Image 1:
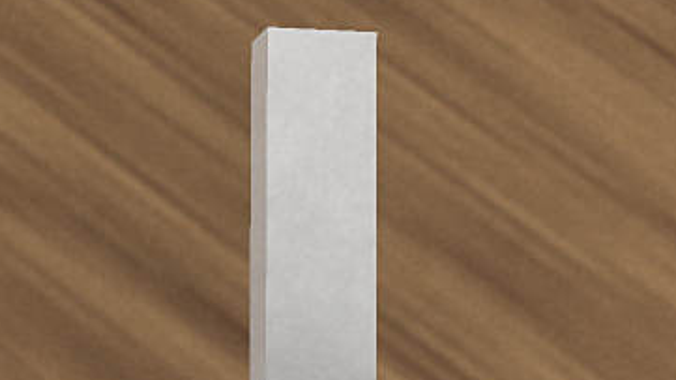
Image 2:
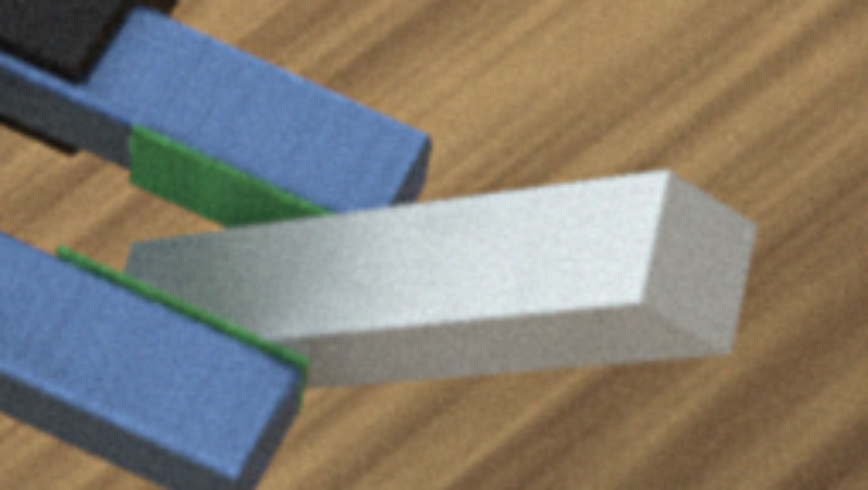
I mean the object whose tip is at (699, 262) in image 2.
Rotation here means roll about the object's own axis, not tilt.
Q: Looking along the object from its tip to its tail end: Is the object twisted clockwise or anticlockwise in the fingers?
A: Anticlockwise
